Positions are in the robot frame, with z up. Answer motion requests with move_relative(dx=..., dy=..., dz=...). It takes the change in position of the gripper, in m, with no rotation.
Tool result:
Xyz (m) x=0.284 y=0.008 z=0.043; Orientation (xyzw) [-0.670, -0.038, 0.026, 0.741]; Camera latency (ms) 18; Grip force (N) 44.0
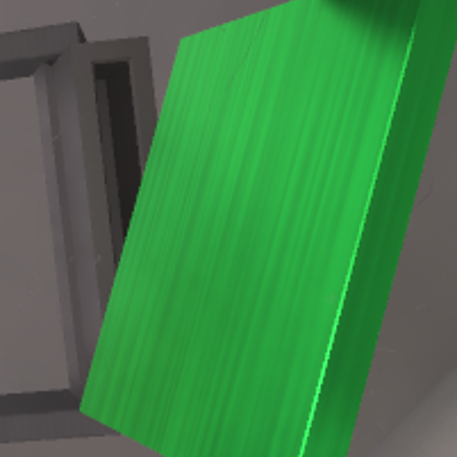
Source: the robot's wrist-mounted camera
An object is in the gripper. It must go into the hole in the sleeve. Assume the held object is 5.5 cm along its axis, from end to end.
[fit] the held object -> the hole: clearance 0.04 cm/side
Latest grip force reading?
44.0 N
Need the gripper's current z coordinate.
0.043 m
